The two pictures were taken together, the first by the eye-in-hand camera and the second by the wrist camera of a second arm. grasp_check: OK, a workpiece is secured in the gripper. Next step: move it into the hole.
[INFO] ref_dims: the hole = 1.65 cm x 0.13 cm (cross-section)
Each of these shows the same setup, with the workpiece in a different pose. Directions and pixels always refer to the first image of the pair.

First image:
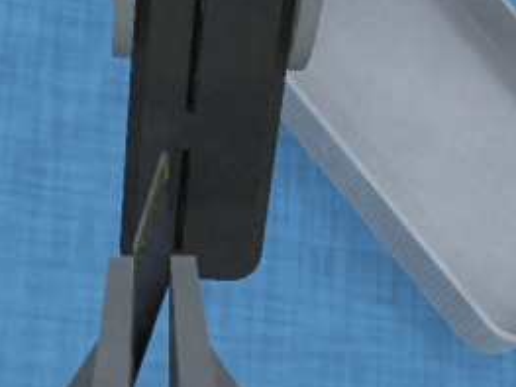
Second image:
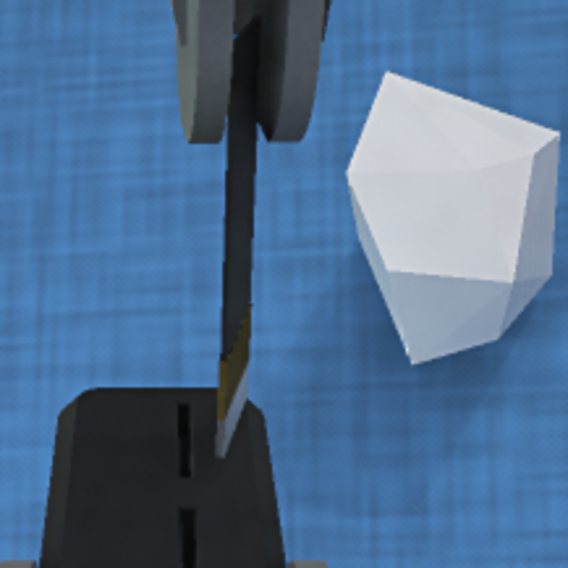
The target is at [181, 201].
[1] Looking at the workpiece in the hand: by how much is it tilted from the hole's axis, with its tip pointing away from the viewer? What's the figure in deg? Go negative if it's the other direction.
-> -2.1

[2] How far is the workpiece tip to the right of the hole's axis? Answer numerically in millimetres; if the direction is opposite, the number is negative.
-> -4.8

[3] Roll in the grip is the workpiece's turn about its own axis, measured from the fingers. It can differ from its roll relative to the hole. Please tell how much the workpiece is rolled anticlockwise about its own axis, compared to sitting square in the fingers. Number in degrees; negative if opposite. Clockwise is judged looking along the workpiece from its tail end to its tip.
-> -16.0

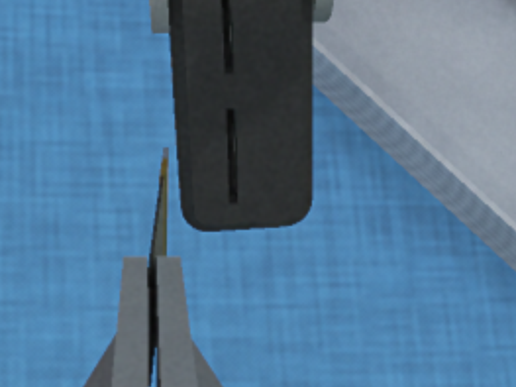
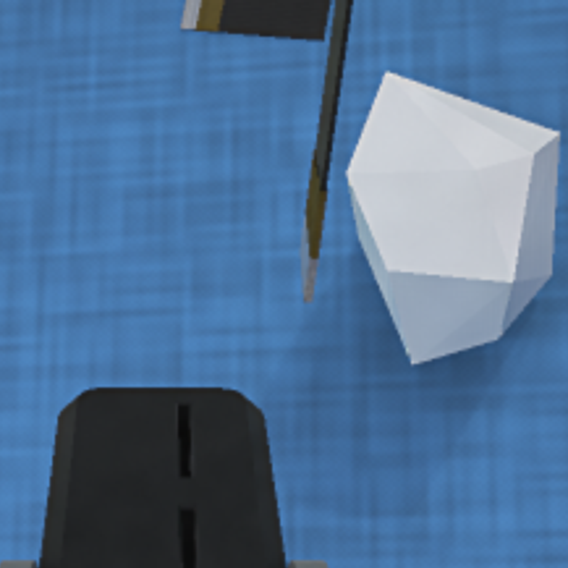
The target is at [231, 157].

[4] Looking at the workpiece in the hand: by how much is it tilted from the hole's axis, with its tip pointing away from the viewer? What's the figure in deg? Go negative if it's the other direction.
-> -3.0

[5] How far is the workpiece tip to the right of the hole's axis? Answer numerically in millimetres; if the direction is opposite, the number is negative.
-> -11.3

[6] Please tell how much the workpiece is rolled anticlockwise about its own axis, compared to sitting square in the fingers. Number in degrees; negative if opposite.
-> 0.1
